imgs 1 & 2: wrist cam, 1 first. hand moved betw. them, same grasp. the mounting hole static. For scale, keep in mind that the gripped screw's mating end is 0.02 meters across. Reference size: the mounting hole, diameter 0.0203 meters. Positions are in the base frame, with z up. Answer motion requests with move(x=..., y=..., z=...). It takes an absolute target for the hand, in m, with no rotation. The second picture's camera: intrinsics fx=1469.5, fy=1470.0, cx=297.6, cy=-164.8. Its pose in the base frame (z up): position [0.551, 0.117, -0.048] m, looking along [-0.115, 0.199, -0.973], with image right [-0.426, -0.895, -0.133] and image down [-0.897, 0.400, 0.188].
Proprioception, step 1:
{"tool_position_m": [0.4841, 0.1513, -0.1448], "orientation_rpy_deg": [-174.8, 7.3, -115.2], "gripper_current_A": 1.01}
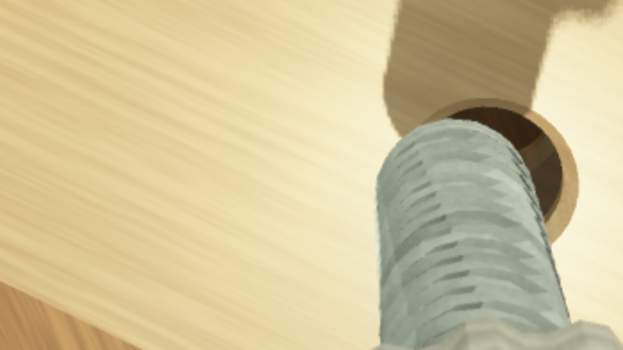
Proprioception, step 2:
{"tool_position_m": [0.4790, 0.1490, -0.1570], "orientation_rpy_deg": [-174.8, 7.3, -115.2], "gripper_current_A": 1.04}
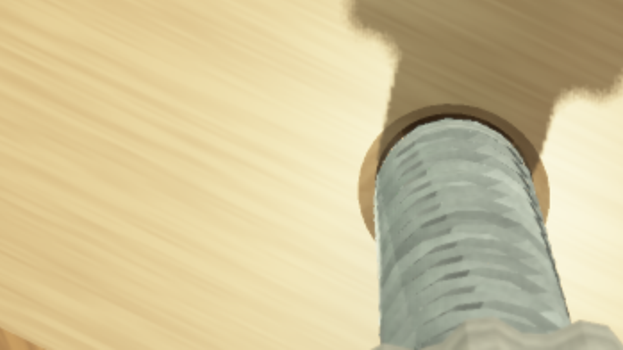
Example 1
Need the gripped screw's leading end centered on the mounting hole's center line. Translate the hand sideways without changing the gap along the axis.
move(x=0.4777, y=0.1496, z=-0.1570)
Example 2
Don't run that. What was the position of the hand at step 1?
[0.4841, 0.1513, -0.1448]
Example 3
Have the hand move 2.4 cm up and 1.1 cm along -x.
move(x=0.4680, y=0.1490, z=-0.1330)
